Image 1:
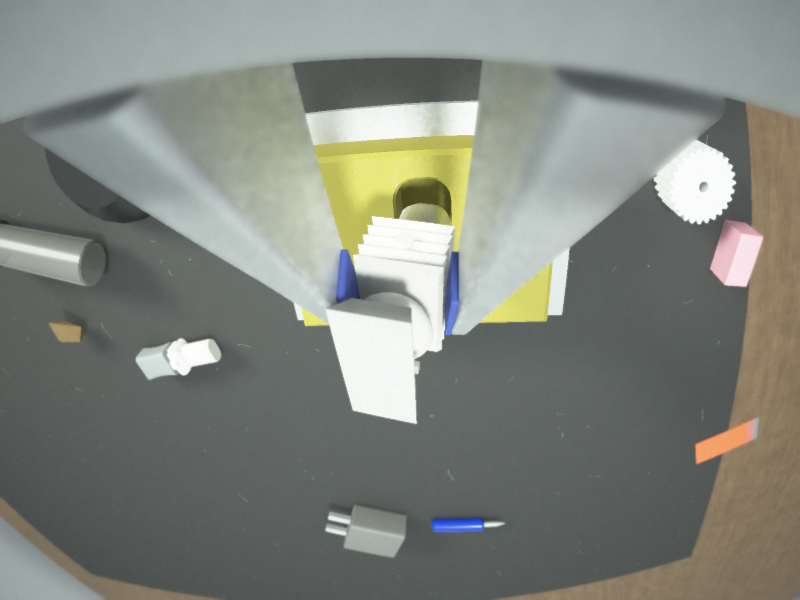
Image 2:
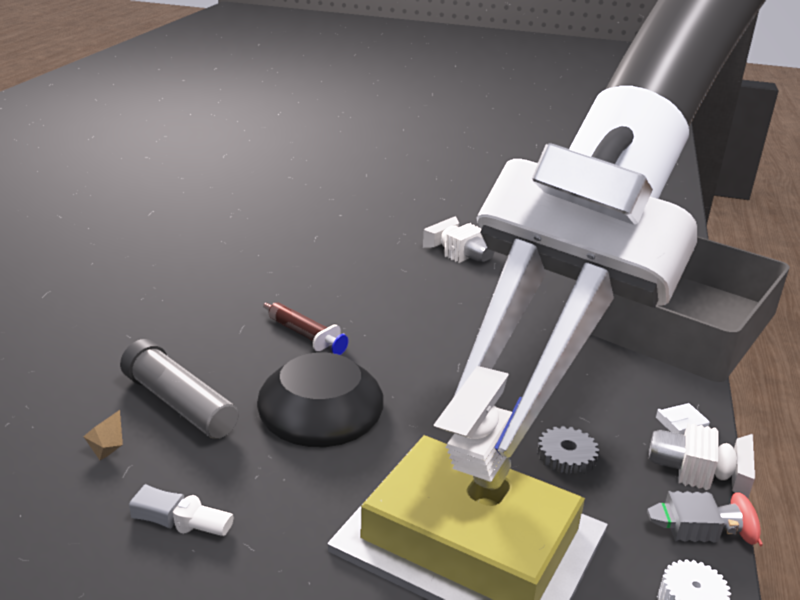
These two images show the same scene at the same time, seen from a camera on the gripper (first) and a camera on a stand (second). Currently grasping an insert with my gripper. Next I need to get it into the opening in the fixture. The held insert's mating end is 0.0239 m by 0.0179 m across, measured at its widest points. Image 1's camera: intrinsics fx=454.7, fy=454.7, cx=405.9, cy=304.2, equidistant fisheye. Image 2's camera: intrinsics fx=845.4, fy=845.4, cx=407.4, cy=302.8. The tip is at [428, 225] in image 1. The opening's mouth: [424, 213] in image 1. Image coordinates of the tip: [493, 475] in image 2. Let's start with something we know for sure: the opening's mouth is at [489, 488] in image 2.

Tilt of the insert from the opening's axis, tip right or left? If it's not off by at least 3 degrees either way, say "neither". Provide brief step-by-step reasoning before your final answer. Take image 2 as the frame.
Tip at [493, 475]
50 mm back along its center line: [477, 417]
If it were straight, that would be at [502, 408]
The difference has a component of 23.6 px left
At about 1.79 px/mm, that's 23.6 / 1.79 = 13.2 mm
Its rear end leans asin(13.2 / 50) = 15° that way, so its tip points right
=> right
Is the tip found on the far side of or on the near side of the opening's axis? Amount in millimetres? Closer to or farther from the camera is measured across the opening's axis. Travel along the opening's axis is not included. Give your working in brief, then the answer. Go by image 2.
Image 2: tip at [493, 475], opening at [489, 488]
Image 1: tip at [428, 225], opening at [424, 213]
Let g be the gap along the axis, d the offset away from image 2's camera, and s the offset to the right in image 2
s ≈ 1.7 mm
In image 2 it looks 7.5 mm out along the axis: 0.75 g + 0.67 d = 7.5
In image 1 it looks 4.2 mm out along the axis: 0.36 g - 0.81 d - 0.46 s = 4.2
Solving: g = 11.1 mm, d = -1.2 mm
=> 1.2 mm to the near side
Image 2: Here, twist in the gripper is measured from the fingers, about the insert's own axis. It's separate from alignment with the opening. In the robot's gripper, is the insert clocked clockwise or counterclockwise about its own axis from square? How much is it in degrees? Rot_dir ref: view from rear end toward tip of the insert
1 degree counterclockwise
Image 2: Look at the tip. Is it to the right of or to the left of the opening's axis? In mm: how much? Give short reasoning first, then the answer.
Tip at [493, 475], opening at [489, 488]
Gap along the axis ≈ 11.1 mm
Pushed straight in, it lands at [492, 489]
Its miss has a component of 2.8 px right
Scale that way ≈ 1.68 px/mm
Offset = 2.8 / 1.68 = 1.7 mm
=> 1.7 mm right
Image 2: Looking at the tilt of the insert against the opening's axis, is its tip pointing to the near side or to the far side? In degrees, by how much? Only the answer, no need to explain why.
11 degrees to the far side
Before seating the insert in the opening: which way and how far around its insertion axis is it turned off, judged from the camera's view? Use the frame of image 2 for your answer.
clockwise 5°
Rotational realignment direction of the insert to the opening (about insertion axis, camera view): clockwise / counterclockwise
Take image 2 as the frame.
counterclockwise
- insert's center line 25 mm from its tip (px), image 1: [411, 272]
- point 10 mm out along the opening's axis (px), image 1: [422, 223]
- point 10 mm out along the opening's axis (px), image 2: [490, 475]
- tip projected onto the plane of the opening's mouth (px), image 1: [429, 214]
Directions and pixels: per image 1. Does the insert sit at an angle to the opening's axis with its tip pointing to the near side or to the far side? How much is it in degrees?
16 degrees to the near side
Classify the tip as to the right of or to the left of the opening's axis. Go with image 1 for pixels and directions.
right
